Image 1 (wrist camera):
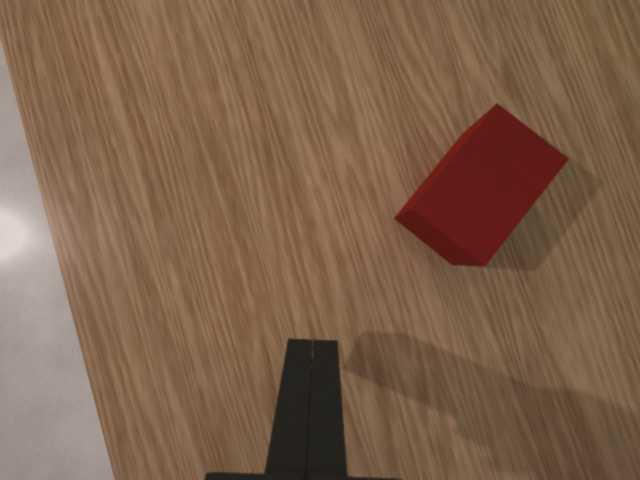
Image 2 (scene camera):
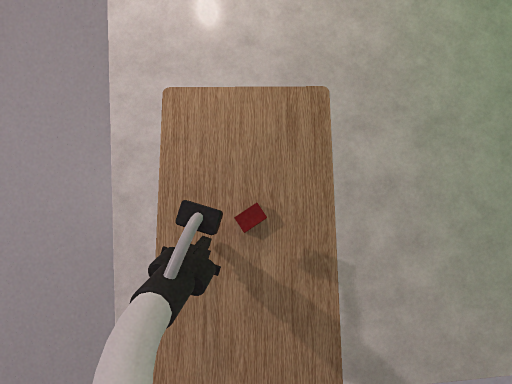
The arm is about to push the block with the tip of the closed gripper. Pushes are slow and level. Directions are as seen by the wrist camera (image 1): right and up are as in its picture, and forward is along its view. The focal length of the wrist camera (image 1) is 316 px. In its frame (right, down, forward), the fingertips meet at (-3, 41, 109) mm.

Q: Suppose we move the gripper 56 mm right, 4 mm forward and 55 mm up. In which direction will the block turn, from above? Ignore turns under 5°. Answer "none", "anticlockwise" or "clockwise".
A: none

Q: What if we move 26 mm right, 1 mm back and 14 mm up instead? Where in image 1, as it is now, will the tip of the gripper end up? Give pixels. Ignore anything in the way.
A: (389, 320)

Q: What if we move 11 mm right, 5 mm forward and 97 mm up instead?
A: (341, 85)

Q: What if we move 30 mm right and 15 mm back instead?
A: (411, 378)

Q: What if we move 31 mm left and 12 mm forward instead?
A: (232, 347)

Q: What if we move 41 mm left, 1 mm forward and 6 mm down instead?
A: (194, 374)
